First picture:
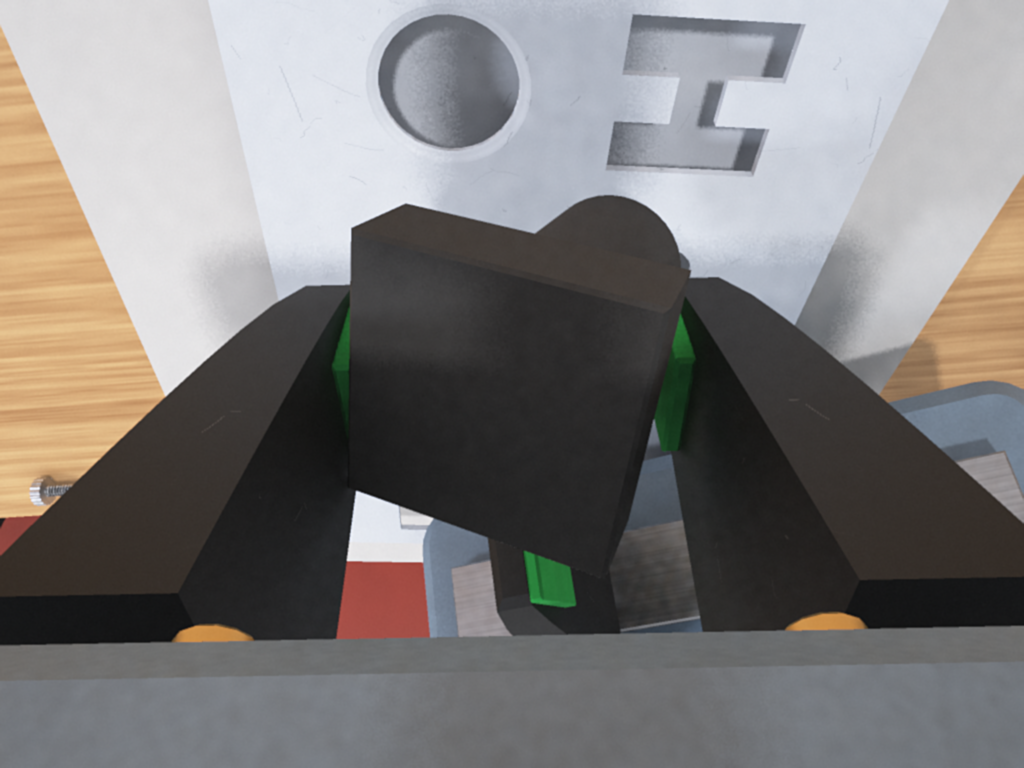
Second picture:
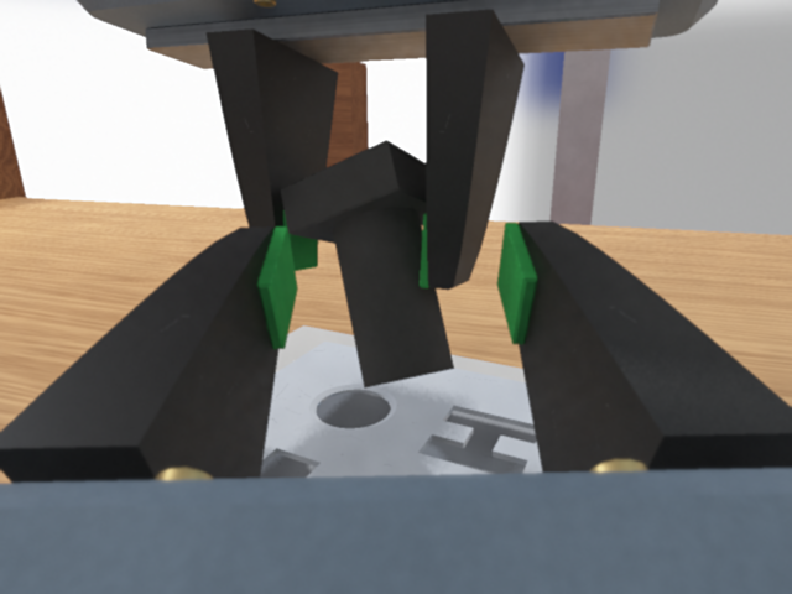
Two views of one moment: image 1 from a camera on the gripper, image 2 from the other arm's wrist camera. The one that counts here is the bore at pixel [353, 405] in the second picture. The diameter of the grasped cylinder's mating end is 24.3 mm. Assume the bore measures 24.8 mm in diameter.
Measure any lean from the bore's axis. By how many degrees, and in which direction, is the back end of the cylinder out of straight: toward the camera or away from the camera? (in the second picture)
28°, away from the camera
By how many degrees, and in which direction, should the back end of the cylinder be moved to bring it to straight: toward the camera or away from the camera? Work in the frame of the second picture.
28°, toward the camera
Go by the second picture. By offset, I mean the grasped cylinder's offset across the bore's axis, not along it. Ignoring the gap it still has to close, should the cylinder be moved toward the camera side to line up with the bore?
No
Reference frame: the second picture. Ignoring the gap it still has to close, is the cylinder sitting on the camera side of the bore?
Yes
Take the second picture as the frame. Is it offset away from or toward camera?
Toward
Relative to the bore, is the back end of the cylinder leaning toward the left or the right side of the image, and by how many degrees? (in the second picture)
Toward the left side, 11 degrees
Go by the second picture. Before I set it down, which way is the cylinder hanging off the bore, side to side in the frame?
Right
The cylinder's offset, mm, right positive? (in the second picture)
16.5 mm
